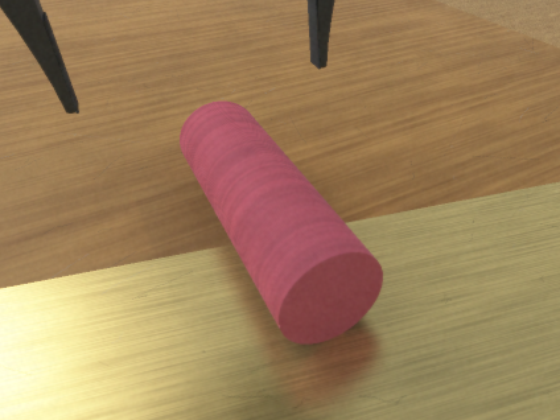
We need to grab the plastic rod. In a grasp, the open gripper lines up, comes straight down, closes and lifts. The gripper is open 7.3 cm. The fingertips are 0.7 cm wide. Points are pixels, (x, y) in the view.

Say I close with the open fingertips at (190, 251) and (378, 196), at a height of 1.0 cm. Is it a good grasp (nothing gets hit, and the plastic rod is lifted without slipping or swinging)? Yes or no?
Yes
